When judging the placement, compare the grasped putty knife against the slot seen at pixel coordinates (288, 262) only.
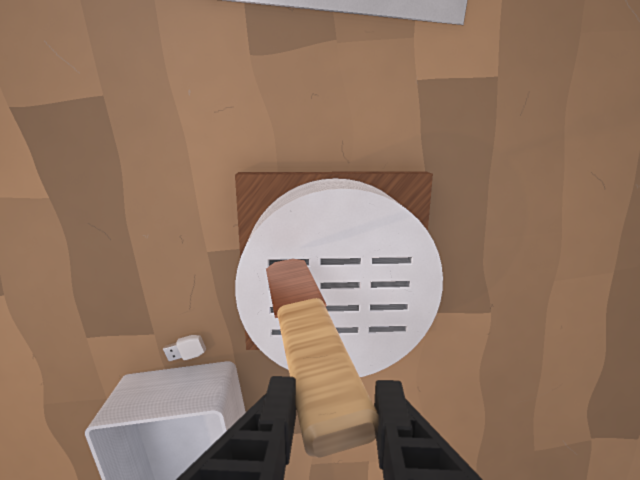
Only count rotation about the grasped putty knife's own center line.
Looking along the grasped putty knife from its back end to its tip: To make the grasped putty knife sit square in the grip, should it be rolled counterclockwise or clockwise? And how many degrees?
Clockwise, 9 deg
